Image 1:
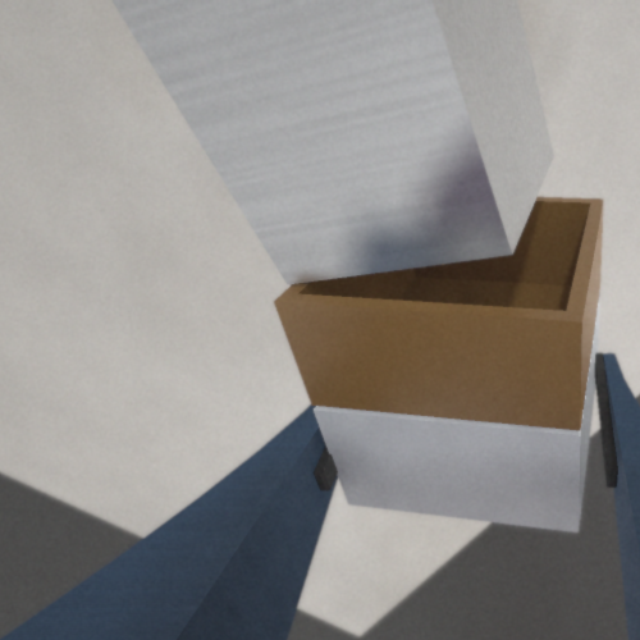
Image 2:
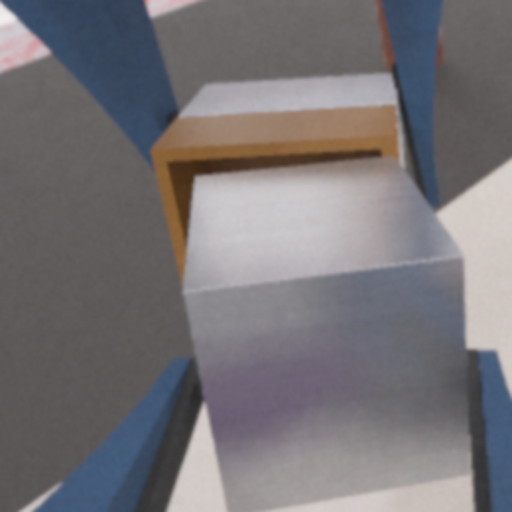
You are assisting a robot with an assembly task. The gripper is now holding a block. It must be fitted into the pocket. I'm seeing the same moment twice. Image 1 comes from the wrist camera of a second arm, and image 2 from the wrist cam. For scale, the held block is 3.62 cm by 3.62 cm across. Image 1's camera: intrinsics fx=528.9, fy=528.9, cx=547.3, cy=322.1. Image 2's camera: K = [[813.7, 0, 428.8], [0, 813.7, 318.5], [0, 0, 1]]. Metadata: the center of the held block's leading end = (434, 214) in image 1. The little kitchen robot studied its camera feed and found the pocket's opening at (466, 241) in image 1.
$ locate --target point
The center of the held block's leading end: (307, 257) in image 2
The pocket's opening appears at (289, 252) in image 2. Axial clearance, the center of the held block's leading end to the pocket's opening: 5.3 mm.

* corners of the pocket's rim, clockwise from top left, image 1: (298, 293), (400, 196), (590, 202), (566, 310)
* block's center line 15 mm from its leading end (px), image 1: (399, 125)
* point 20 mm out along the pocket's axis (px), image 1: (451, 122)
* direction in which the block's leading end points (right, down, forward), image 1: [0.24, 0.79, 0.56]
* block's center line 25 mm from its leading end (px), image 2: (321, 312)
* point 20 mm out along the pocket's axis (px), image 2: (274, 301)
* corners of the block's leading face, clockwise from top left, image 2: (195, 176), (394, 155), (405, 327), (226, 353)
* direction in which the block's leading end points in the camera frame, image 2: [-0.22, -0.43, 0.87]
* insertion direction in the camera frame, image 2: [-0.02, -0.51, 0.86]
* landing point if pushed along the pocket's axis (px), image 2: (310, 245)
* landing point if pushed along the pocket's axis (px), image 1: (439, 243)
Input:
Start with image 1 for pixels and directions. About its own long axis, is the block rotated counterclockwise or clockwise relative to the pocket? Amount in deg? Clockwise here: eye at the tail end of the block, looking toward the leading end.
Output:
1 degree clockwise
